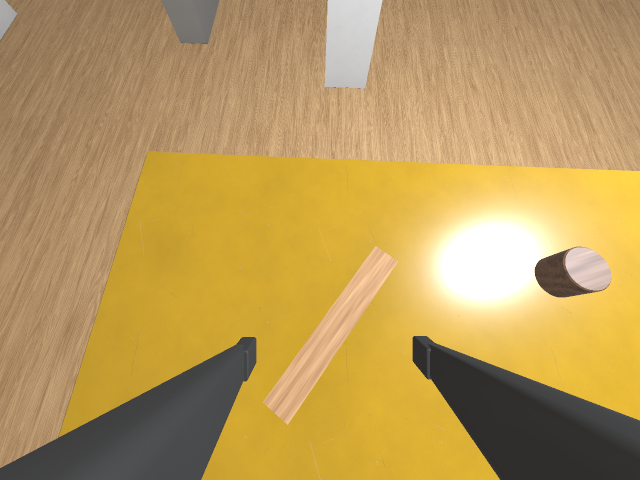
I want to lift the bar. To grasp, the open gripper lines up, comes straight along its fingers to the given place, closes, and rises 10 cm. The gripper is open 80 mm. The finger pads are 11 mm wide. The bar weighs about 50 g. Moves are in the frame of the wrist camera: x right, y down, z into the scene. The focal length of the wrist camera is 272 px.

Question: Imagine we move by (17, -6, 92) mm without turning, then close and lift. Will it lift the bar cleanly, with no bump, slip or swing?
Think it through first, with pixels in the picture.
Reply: Open fingertips: (301, 299) and (395, 299)
Their height above the table: 13 mm
Way in: clear.
The fingers overlap it by 14 mm from their tips.
Width at the pads: 39 mm
Once gripped, the pads press on it about 5° from head-on.
Weight: about 50 g
Center of mass: (335, 326)
The pads can hold that.
Answer: Yes.

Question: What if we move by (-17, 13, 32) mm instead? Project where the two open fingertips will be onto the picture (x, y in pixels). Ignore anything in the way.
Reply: (241, 350) and (368, 349)
